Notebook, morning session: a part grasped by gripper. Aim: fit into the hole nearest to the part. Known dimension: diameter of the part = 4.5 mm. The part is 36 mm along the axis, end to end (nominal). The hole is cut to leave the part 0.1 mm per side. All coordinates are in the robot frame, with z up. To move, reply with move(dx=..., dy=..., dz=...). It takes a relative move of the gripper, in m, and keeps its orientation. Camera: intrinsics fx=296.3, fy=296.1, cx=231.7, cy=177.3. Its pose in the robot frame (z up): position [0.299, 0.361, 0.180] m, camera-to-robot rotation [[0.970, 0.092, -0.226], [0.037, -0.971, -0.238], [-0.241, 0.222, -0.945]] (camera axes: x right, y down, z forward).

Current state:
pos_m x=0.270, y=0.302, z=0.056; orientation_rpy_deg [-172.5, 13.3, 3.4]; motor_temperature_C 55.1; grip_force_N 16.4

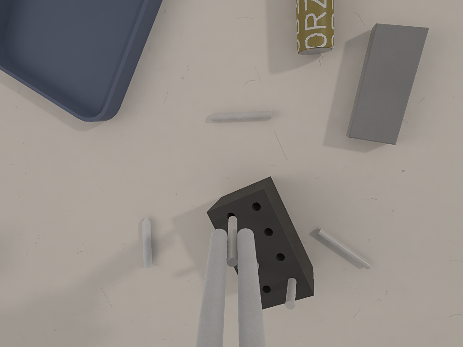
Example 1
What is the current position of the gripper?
x=0.270, y=0.302, z=0.056
